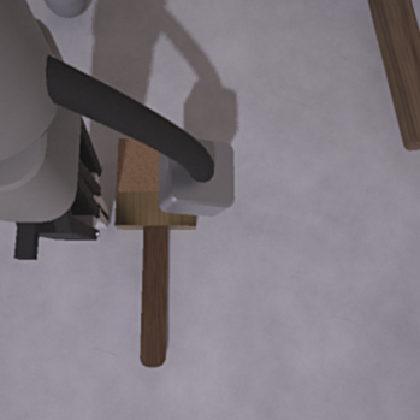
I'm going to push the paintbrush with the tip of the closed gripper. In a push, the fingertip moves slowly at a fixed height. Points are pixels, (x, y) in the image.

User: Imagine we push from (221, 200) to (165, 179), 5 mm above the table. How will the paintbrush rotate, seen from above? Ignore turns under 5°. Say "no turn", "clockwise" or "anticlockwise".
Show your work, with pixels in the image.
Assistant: In the image, it goes mostly left.
The center of mass is at (156, 220).
The push's line passes above the center of mass.
Pushing left, above the center of mass, turns it counterclockwise.
Answer: anticlockwise
